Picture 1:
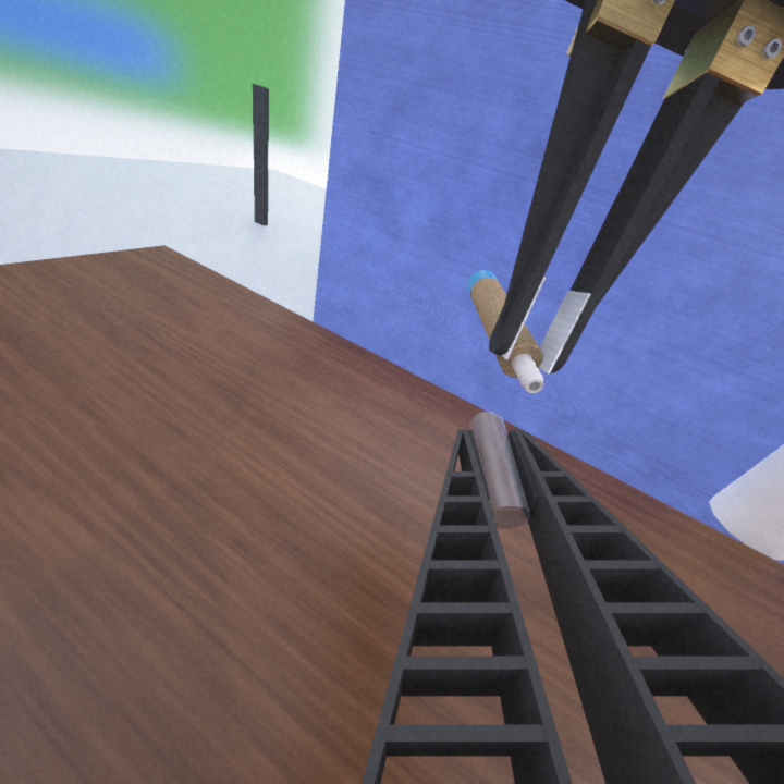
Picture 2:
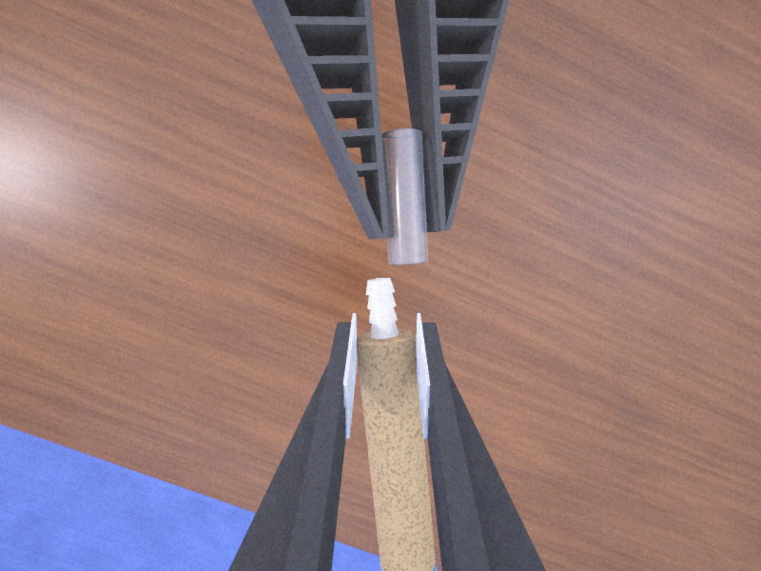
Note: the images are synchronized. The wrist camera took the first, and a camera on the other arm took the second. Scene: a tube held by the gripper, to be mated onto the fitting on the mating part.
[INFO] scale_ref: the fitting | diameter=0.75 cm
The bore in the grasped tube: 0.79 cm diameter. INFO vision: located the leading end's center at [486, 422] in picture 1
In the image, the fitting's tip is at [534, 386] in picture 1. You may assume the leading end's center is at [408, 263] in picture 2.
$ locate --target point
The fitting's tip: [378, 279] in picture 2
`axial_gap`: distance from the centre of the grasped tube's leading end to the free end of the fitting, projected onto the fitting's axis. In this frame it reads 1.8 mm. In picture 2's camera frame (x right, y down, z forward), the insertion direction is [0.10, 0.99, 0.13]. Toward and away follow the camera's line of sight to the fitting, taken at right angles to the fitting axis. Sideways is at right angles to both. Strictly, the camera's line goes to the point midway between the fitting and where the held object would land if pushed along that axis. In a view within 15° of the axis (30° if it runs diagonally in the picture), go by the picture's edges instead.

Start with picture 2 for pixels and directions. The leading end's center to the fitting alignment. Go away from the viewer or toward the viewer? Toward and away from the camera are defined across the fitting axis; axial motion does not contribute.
toward
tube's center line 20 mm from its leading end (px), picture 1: [496, 467]
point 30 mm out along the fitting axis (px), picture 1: [570, 455]
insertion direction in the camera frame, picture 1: [0.01, -0.63, 0.78]
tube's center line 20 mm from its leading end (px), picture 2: [404, 194]
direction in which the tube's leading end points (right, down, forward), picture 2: [0.06, 0.99, 0.12]
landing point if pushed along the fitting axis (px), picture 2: [409, 269]
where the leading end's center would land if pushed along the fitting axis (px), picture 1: [485, 419]
